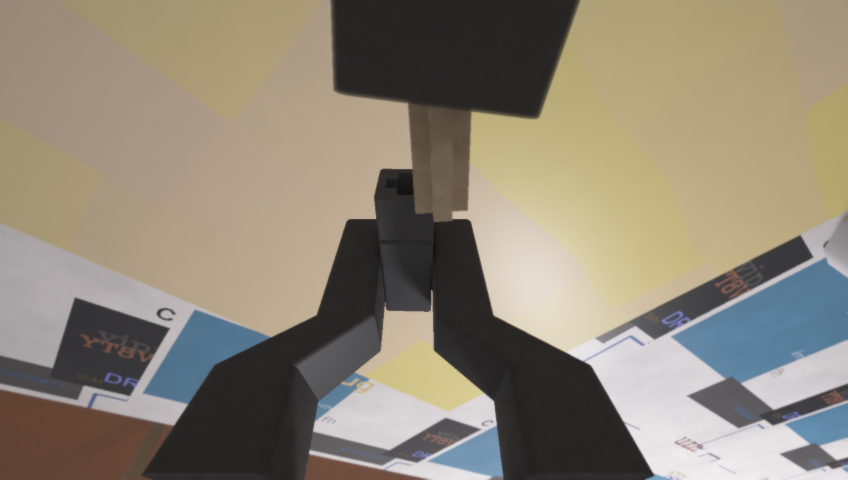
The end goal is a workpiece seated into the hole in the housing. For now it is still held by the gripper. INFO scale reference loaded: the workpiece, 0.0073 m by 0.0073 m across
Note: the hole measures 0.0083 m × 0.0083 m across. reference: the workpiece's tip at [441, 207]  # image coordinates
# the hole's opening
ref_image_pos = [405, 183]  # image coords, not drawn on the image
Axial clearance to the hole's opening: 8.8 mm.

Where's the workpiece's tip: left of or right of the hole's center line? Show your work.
Leading end at [441, 207], hole at [405, 183]
Gap along the axis ≈ 8.8 mm
Pushed straight in, it lands at [438, 253]
Its miss has a component of 32.3 px right
Scale that way ≈ 5.51 px/mm
Offset = 32.3 / 5.51 = 5.9 mm
=> right
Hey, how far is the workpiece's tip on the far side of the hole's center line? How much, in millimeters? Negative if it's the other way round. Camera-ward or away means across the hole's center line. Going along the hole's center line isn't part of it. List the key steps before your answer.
Leading end at [441, 207], hole at [405, 183]
Gap along the axis ≈ 8.8 mm
Pushed straight in, it lands at [438, 253]
Its miss has a component of 68.7 px towards the camera
Scale that way ≈ 3.3 px/mm
Offset = 68.7 / 3.3 = 20.8 mm
=> -20.8
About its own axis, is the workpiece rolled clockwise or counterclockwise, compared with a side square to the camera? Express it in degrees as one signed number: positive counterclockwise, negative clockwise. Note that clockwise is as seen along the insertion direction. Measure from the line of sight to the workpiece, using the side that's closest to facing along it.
4
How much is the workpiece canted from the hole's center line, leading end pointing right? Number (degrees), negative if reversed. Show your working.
Leading end at [441, 207]
10 mm back along its center line: [439, 137]
If it were straight, that would be at [444, 140]
The difference has a component of 4.1 px left
At about 8.09 px/mm, that's 4.1 / 8.09 = 0.5 mm
Its back end leans asin(0.5 / 10) = 3° that way, so its leading end points right
=> 3
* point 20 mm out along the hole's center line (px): [402, 78]
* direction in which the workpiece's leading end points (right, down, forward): [0.05, 0.80, 0.60]
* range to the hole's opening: 7.1 cm
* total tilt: 6°
